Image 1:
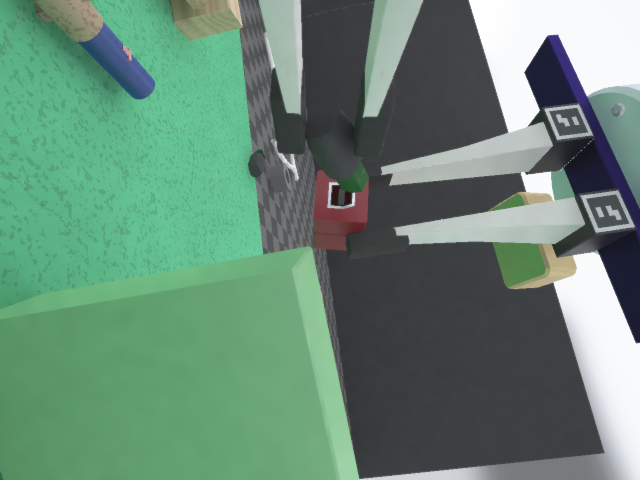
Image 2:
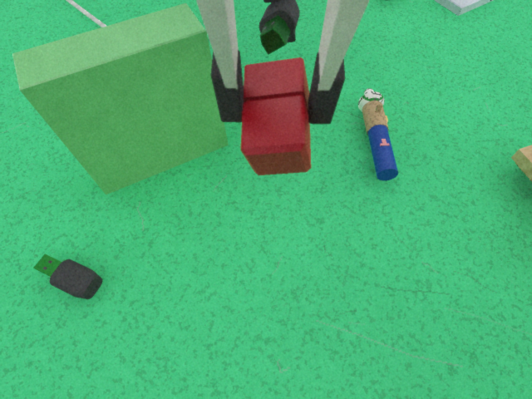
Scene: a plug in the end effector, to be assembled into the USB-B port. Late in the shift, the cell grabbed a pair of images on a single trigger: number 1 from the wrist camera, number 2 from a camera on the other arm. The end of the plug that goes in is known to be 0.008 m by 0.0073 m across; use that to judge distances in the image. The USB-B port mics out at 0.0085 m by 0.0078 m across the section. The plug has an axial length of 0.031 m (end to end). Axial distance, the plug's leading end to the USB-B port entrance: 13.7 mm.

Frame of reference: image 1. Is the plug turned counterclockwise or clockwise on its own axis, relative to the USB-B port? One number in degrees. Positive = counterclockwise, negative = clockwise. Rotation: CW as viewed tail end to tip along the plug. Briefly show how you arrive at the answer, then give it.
Across its tip, its midline runs from (351, 192) to (361, 173)
Matched to the USB-B port, that would run from (356, 193) to (357, 172)
So it's rolled about 23° clockwise
=> -23
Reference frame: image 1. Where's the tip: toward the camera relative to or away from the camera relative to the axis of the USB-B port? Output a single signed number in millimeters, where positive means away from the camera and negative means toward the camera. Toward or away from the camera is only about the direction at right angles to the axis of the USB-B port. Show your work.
Image 1: tip at (356, 182), USB-B port at (341, 195)
Image 2: tip at (271, 41), USB-B port at (278, 80)
Let g be the gap along the axis, d the offset away from image 1's camera, and s the offset to the right in image 1
s ≈ 4.4 mm
In image 1 it looks 4.9 mm out along the axis: 0.45 g + 0.89 d - 0.03 s = 4.9
In image 2 it looks 13.2 mm out along the axis: 0.79 g + 0.18 d + 0.59 s = 13.2
Solving: g = 13.7 mm, d = -1.3 mm
=> -1.3
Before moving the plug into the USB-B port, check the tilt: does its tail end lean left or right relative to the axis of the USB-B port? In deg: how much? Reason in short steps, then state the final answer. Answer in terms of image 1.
Tip at (356, 182)
30 mm back along its center line: (323, 123)
If it were straight, that would be at (367, 128)
The difference has a component of 44.6 px left
At about 3.7 px/mm, that's 44.6 / 3.7 = 12.1 mm
Its tail end leans asin(12.1 / 30) = 24° that way, so its tip points right
=> 24° left
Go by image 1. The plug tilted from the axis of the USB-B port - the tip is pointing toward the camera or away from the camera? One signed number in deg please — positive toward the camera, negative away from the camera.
2
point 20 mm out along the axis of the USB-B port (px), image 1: (345, 167)
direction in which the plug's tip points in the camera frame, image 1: [0.36, 0.43, 0.83]
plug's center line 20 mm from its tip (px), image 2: (280, 19)
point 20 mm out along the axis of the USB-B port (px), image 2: (278, 35)
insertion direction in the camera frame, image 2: [-0.01, 0.95, -0.33]
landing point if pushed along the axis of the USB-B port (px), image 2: (271, 72)
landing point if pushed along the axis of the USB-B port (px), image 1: (353, 200)
